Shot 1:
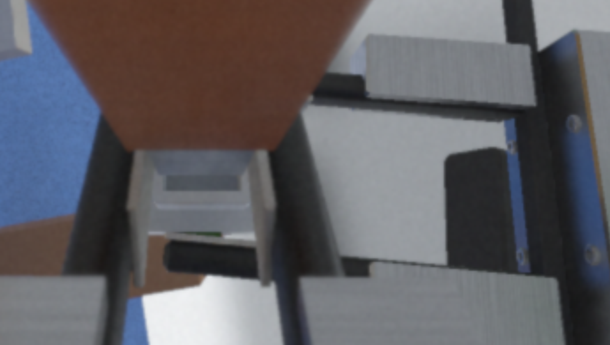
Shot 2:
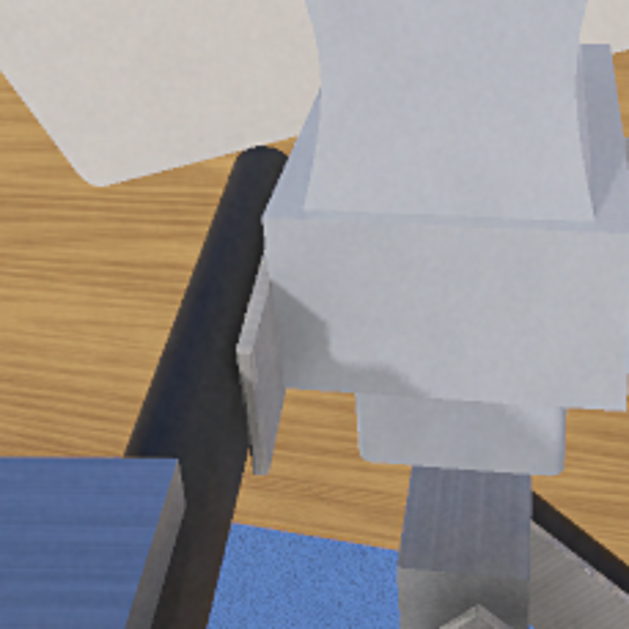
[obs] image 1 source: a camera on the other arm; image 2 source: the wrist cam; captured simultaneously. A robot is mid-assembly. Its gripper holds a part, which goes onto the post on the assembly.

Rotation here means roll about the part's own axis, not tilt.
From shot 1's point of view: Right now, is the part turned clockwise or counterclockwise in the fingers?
Counterclockwise

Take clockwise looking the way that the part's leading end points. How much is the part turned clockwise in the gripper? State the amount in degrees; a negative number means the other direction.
4.9
